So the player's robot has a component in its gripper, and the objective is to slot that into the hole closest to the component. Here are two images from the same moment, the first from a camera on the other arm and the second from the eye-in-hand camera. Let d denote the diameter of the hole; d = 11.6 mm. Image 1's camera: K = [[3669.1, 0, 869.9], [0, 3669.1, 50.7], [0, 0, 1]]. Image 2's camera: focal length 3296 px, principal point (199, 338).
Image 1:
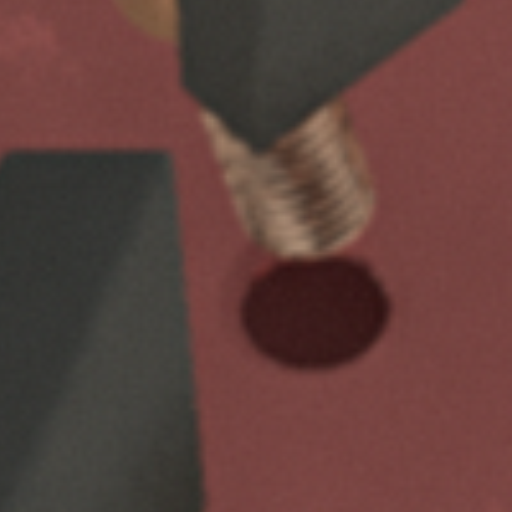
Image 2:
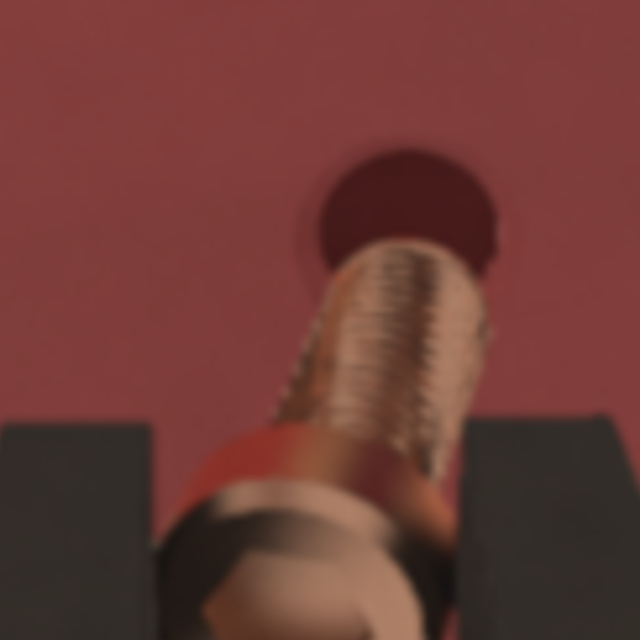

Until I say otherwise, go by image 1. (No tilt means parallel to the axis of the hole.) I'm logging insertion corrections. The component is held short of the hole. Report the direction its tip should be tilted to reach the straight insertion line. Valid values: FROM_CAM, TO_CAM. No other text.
FROM_CAM
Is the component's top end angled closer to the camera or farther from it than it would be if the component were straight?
It's angled farther from the camera.
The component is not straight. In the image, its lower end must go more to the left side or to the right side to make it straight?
left
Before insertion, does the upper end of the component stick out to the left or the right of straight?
left
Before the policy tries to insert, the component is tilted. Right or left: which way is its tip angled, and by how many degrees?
Right, 10.0 degrees
